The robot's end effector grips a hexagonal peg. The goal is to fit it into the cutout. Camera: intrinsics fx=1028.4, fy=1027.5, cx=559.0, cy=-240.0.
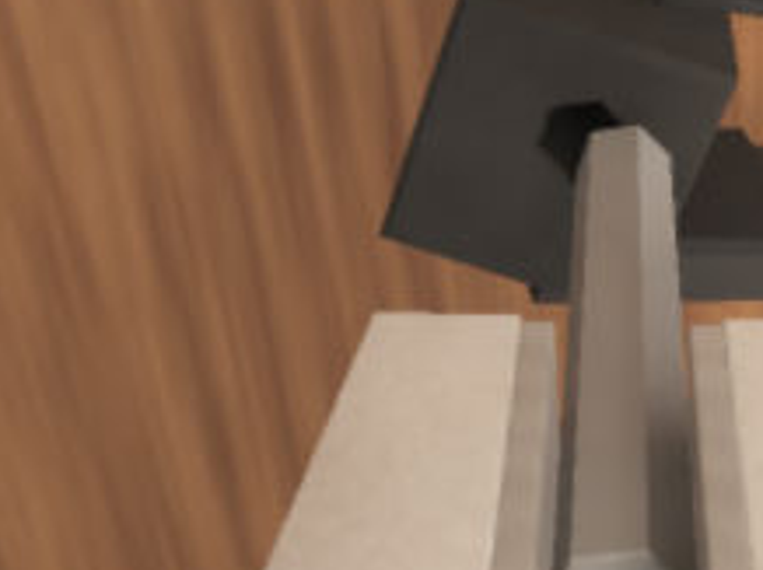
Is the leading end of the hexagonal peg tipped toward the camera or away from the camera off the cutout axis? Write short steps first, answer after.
If it were straight, the hexagonal peg would be seen about 38° from end-on
It's seen about 36° from end-on
Its tail end leans 38 - 36 = 2° toward the camera, so its leading end points away from the camera
Answer: away

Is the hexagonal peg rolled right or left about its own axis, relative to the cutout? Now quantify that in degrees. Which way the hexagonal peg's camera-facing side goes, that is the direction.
left, 1°
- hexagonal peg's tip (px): [623, 162]
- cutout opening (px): [583, 141]
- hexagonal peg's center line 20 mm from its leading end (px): [623, 333]
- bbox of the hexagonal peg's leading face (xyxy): [579, 124, 667, 200]
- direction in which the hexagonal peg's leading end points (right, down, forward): [0.06, -0.25, 0.97]

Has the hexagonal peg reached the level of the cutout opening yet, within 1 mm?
no
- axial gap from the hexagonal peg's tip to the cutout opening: 2.9 mm
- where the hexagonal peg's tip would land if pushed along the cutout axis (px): [624, 142]
